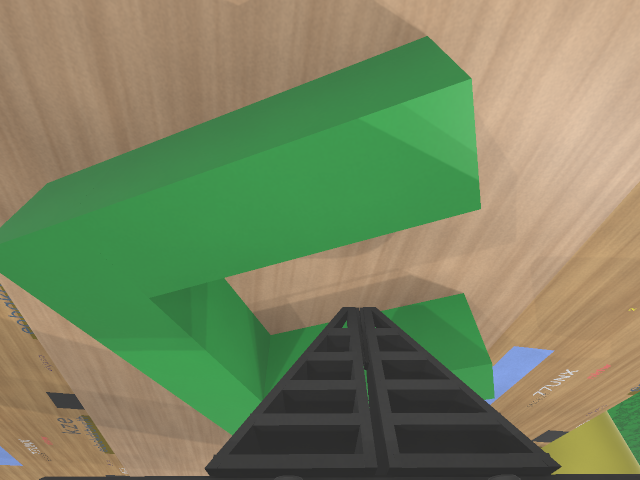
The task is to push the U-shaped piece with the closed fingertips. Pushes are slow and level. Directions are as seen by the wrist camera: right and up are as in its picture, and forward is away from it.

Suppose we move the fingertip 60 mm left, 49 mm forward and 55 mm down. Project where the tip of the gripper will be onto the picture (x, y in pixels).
(212, 413)

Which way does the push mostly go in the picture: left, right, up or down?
left

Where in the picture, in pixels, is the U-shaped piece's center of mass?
(272, 310)

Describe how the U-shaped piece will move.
It slides, and turns clockwise by about 20° (seen from above).

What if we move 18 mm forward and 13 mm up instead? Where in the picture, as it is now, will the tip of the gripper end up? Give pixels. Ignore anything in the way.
(353, 264)

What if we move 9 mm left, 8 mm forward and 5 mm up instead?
(328, 292)

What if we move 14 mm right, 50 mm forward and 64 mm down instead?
(377, 430)

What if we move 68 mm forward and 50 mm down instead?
(343, 382)
